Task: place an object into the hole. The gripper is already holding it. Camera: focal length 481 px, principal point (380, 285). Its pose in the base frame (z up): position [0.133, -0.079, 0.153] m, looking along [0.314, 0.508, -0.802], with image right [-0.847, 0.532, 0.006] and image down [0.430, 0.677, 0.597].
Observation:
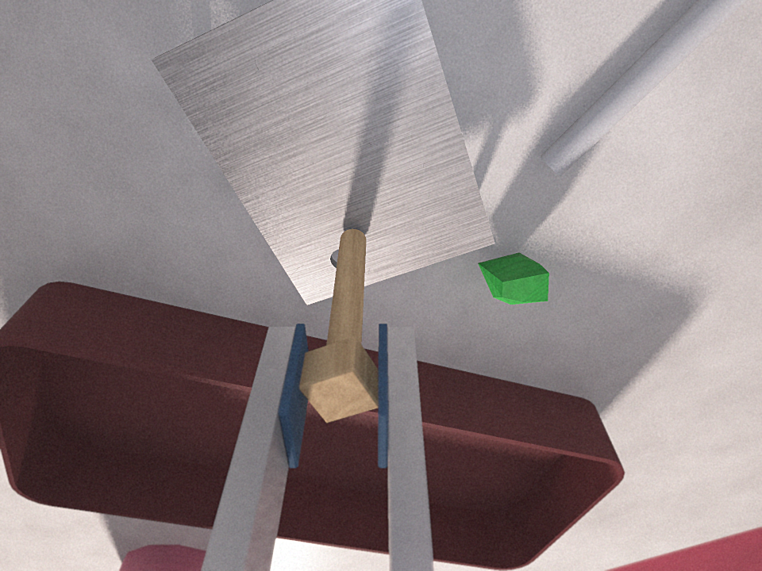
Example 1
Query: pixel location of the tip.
(353, 240)

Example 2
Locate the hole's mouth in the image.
(343, 259)

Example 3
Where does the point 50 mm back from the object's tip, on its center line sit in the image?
(343, 352)

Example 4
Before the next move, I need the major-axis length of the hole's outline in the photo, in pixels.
26 px

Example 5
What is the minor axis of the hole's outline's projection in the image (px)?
21 px

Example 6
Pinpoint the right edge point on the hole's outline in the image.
(356, 260)

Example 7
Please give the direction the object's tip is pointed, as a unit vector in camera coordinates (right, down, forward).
[0.00, -0.60, 0.80]

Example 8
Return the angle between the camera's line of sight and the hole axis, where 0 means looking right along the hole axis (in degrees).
34°

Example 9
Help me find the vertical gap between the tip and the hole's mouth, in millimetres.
1.8 mm

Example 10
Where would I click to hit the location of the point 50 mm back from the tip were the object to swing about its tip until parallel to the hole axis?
(344, 351)

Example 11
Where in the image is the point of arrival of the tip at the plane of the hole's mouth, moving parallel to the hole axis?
(353, 237)

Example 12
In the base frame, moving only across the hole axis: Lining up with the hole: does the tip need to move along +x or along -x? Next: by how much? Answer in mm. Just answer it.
+x, 7.6 mm

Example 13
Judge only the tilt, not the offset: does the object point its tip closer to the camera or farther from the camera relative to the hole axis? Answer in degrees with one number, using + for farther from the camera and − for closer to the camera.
0

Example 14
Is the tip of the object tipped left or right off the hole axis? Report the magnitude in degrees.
0°

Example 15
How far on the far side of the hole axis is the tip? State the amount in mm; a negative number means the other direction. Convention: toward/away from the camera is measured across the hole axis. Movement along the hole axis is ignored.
-8.9

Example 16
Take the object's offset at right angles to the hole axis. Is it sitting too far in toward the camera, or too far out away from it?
Too far in toward the camera

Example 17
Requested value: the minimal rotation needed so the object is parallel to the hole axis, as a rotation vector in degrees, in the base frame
[0, 0, 0]

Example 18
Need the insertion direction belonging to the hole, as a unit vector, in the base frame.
[0.00, 0.00, -1.00]

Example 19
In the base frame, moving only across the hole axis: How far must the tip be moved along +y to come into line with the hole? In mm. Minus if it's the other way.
5.3
